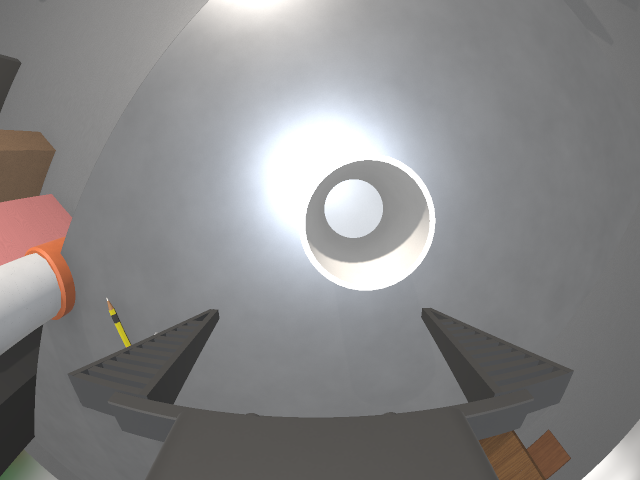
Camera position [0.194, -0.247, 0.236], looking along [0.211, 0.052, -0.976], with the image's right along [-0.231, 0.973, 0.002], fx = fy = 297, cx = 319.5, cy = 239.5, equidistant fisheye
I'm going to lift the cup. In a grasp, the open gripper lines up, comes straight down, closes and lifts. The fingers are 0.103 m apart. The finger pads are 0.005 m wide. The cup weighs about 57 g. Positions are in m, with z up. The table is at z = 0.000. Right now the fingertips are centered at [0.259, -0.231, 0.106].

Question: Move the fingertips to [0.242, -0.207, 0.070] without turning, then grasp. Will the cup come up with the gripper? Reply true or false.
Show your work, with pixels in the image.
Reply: Open fingertips: [279, 272] and [446, 269]
Their height above the table: 0.070 m
Way in: clear.
The fingers overlap it by 0.008 m from their tips.
They meet a corner or a slope.
That's too steep for friction to hold.
Answer: false

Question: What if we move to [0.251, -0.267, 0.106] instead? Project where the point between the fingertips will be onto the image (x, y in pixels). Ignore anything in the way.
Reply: [251, 283]

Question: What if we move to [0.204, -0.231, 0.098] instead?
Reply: [347, 203]

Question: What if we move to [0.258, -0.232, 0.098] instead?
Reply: [319, 307]

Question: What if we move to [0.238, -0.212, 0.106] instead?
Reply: [369, 283]

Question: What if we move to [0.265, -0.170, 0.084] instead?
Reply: [417, 325]

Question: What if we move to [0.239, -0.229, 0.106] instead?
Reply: [334, 280]

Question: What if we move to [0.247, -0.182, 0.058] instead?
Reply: [397, 280]
